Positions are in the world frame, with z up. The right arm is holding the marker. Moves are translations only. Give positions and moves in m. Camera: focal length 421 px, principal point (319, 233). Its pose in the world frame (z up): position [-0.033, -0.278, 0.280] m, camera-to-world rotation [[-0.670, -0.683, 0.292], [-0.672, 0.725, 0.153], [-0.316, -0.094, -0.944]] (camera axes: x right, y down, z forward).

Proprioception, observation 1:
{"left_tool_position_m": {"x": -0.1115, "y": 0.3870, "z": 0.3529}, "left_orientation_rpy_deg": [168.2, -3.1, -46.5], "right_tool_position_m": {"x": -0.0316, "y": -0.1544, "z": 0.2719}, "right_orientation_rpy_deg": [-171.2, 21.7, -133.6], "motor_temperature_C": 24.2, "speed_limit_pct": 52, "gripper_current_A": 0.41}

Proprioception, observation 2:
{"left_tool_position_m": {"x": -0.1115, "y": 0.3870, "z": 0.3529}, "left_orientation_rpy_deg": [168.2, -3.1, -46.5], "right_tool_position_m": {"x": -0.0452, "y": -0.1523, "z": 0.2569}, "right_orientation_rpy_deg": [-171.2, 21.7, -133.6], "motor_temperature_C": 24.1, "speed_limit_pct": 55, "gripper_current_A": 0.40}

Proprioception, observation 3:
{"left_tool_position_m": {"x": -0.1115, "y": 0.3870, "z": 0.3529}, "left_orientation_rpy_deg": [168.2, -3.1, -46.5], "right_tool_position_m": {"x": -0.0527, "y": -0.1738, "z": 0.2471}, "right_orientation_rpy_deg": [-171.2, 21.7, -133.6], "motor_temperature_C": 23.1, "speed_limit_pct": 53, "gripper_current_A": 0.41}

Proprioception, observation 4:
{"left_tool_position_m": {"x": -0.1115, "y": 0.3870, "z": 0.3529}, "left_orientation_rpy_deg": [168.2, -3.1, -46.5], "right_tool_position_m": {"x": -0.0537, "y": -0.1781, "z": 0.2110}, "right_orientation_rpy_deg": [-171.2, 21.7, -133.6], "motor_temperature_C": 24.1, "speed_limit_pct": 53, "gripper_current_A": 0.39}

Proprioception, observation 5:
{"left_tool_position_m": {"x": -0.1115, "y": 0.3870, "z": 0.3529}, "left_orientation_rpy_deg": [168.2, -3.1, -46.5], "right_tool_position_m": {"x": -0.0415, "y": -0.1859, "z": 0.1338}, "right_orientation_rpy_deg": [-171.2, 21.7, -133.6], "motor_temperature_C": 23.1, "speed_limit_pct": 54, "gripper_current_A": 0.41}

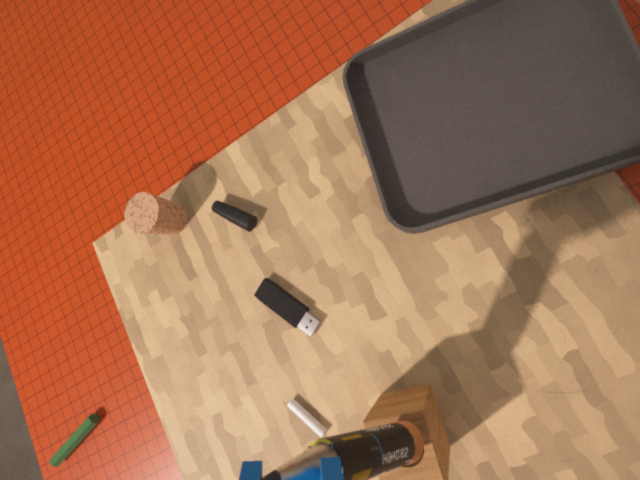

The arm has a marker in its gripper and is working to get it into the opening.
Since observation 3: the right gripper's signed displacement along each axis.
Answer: {"x": 0.0112, "y": -0.0121, "z": -0.1133}

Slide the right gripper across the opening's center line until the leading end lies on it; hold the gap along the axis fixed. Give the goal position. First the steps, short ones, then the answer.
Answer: Now at {"x": -0.0415, "y": -0.1859, "z": 0.1338}
Move by {"x": -0.0022, "y": 0.0051, "z": 0.0000}
x: -0.0415 - 0.0022 = -0.0437
y: -0.1859 + 0.0051 = -0.1808
z: 0.1338 + 0.0000 = 0.1338
Final answer: {"x": -0.0437, "y": -0.1808, "z": 0.1338}

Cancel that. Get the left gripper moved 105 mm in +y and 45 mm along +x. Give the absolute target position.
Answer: {"x": -0.0665, "y": 0.4920, "z": 0.3529}
